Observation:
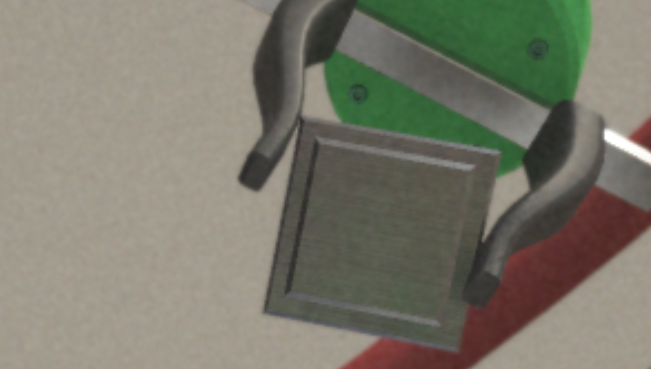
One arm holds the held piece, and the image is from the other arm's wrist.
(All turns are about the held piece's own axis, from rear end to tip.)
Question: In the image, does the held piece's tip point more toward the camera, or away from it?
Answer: Toward

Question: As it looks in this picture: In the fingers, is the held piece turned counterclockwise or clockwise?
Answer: Counterclockwise
